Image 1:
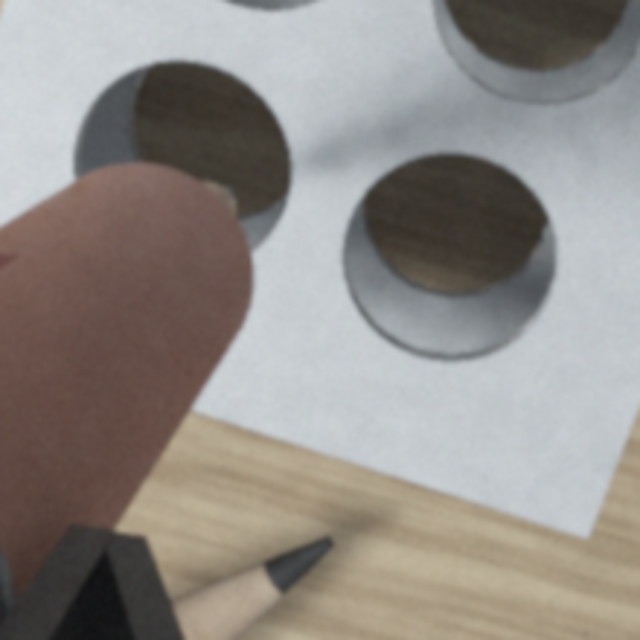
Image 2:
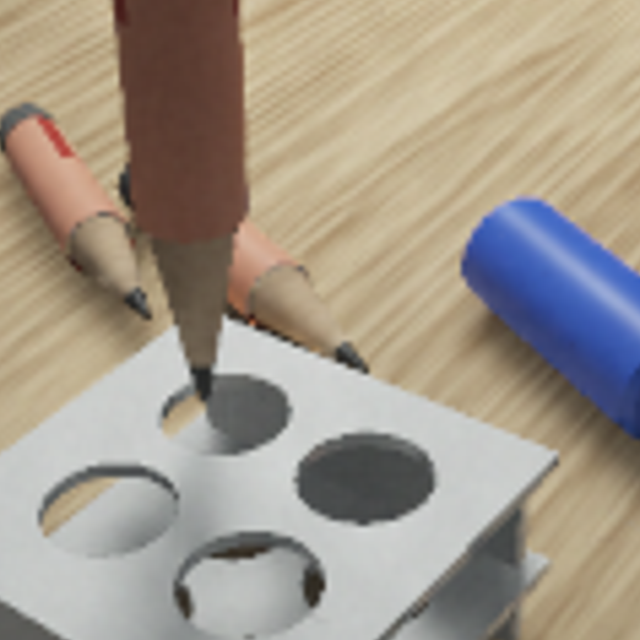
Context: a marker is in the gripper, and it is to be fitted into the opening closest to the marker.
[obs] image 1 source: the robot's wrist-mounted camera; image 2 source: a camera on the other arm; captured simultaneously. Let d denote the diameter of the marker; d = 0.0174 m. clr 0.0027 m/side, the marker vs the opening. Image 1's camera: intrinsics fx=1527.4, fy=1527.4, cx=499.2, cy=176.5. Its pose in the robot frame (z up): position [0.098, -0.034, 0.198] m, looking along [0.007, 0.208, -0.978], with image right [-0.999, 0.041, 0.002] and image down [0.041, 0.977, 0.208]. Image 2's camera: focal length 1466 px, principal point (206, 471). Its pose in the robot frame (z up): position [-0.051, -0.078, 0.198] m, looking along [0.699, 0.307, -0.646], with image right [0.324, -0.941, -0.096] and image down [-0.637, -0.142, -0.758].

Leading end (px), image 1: (225, 193)
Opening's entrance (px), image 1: (182, 168)
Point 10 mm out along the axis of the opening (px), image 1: (161, 189)
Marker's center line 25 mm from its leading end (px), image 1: (171, 245)
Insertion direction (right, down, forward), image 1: [0.00, -0.21, 0.98]
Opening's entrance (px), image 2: (225, 413)
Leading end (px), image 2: (204, 400)
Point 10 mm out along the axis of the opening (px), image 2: (220, 366)
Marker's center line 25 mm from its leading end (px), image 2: (195, 274)
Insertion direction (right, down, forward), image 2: [0.10, 0.76, 0.65]
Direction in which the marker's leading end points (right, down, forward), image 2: [0.05, 0.75, 0.66]
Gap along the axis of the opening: 7 mm
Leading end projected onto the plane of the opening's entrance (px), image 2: (208, 432)
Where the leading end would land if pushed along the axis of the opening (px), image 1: (236, 178)

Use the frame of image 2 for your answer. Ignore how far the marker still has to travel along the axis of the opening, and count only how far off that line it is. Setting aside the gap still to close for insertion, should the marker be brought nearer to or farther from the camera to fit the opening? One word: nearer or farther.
farther

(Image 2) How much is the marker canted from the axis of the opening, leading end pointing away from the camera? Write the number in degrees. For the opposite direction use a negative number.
1

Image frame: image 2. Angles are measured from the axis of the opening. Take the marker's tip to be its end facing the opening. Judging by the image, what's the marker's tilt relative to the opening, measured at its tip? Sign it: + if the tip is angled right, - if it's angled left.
-2°

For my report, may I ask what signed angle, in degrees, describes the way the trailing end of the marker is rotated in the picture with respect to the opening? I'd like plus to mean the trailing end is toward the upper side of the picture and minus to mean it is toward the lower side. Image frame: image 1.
+3°

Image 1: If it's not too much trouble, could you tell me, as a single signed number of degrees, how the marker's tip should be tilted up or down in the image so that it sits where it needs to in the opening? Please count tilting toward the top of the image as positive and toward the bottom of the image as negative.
+3°
